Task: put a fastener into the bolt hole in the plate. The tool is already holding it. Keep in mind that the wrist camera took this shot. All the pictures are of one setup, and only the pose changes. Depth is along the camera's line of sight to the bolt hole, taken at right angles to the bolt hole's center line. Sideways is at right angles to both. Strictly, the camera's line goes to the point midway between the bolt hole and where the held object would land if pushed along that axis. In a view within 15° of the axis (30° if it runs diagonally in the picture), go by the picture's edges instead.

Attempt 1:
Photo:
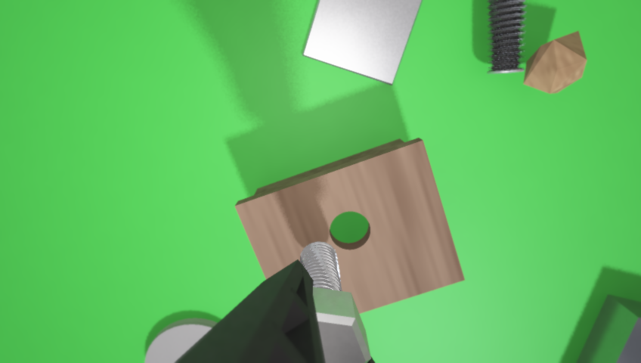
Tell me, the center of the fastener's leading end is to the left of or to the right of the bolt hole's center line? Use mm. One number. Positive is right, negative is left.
-11

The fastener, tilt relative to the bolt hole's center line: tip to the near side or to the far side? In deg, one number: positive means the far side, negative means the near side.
-2.1

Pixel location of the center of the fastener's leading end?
[318, 257]

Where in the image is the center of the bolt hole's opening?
[350, 230]

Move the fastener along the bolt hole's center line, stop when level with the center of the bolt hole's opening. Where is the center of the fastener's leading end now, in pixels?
[318, 248]

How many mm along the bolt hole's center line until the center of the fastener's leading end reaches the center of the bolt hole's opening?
7 mm

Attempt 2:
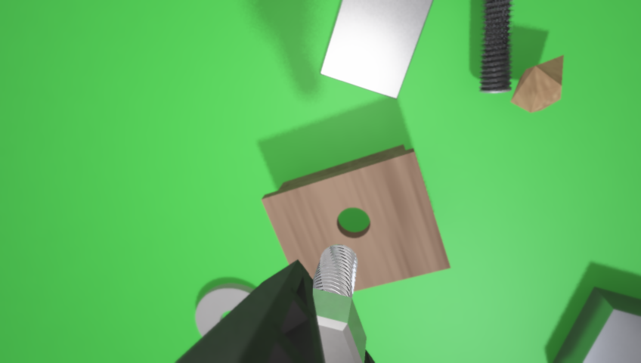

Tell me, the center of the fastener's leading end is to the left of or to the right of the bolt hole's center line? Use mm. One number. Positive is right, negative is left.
-3

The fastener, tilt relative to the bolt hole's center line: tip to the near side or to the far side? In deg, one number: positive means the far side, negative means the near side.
2.6

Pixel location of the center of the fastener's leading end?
[339, 260]

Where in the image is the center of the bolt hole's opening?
[353, 223]

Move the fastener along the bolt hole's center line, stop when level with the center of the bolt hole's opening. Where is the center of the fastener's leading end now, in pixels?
[347, 214]

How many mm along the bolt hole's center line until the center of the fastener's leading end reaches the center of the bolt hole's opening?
37 mm

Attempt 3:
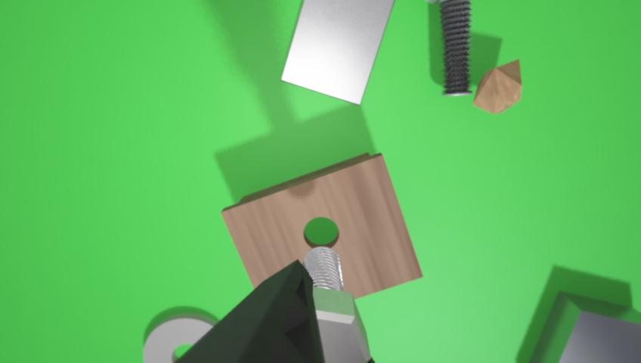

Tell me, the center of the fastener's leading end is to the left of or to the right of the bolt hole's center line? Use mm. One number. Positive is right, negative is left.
0

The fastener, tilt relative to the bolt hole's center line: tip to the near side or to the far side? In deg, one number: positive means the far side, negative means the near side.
0.0

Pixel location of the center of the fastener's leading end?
[321, 263]

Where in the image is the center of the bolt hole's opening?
[321, 233]

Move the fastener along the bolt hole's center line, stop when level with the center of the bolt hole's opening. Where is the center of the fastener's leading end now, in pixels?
[321, 233]

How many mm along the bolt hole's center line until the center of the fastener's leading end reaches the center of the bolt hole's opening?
26 mm

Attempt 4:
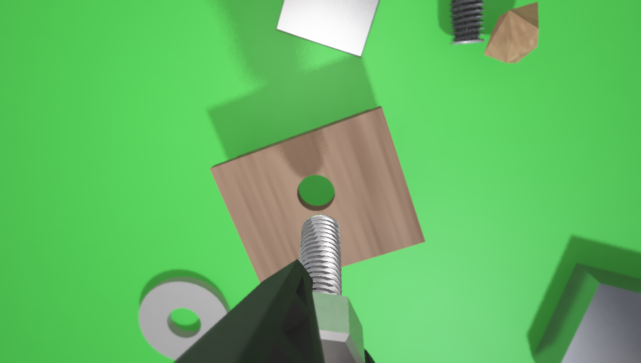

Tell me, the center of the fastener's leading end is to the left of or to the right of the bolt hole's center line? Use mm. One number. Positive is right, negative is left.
4

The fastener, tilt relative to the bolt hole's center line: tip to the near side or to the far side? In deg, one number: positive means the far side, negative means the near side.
-16.0

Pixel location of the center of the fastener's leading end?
[320, 229]

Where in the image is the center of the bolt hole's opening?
[315, 193]

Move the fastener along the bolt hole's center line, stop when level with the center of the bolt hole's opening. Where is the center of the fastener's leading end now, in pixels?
[324, 205]

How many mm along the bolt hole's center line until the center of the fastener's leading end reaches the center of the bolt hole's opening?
22 mm

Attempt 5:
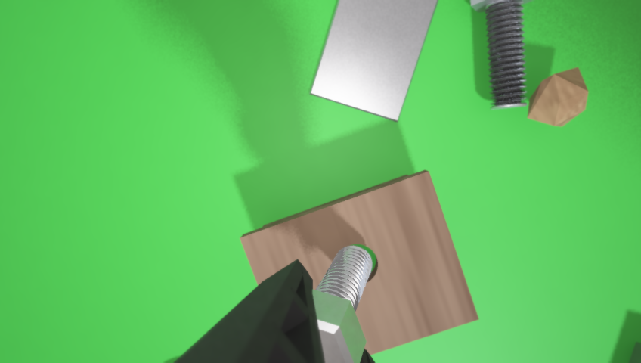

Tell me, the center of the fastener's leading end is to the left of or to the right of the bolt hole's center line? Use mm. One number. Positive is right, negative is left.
-1

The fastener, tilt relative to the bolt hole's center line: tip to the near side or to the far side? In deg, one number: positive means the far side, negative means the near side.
-7.6

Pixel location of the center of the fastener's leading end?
[354, 261]

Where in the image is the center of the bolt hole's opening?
[356, 264]

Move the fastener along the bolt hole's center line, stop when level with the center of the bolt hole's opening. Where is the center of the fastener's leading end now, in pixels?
[353, 259]

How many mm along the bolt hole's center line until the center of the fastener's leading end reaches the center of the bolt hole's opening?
3 mm

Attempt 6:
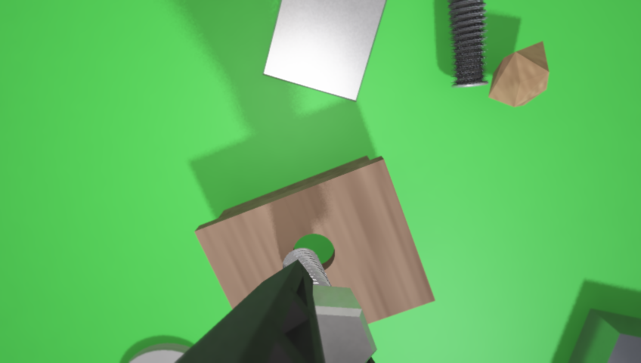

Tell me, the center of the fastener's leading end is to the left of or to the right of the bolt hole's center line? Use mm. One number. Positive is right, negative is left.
-4

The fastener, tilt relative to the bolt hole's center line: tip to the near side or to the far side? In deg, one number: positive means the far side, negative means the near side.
2.2

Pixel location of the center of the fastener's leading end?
[300, 264]

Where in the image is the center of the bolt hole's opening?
[313, 253]

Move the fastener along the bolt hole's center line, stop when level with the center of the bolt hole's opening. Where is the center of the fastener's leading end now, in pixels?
[301, 261]

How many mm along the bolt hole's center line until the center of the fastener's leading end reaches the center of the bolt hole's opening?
2 mm

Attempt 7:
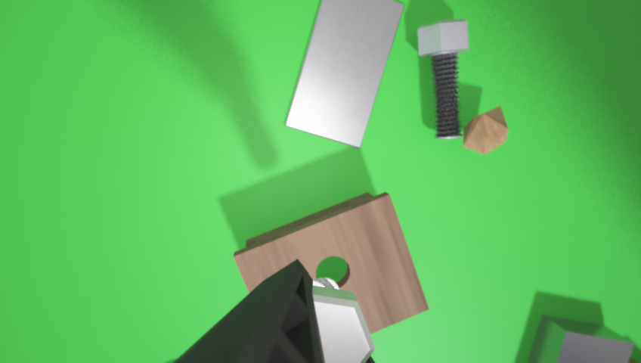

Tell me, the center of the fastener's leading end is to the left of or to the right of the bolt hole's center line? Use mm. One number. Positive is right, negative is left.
-7

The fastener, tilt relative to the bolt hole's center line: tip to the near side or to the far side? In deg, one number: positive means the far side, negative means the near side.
13.0

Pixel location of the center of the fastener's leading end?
[322, 295]

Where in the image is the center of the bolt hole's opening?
[333, 272]

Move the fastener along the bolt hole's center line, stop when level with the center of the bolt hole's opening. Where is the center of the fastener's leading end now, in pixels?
[312, 267]

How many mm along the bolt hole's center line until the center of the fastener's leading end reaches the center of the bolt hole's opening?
27 mm

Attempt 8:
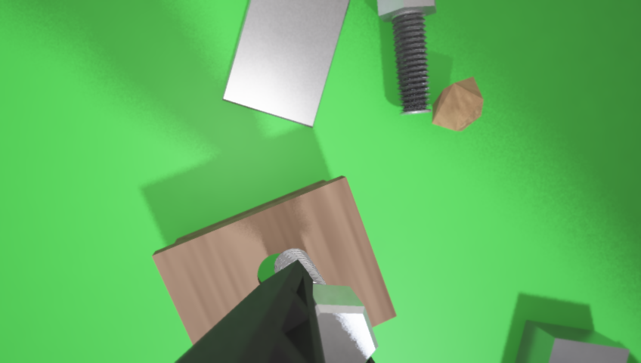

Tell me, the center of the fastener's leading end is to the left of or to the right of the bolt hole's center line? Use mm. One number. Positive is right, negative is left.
5

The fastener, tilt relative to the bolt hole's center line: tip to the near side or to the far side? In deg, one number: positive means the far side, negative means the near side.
-6.9

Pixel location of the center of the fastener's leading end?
[292, 265]

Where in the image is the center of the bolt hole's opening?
[278, 274]

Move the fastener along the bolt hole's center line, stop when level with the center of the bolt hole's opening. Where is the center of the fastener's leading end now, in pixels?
[291, 264]

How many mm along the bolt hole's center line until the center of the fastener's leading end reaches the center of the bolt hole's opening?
1 mm
